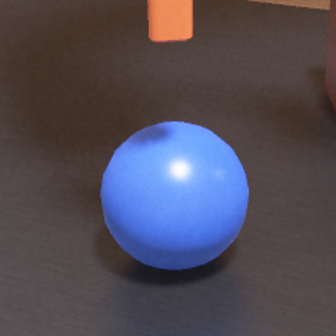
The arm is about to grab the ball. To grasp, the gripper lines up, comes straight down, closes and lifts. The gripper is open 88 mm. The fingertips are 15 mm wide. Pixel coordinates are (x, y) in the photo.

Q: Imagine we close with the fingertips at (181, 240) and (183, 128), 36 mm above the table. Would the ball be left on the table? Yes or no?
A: No
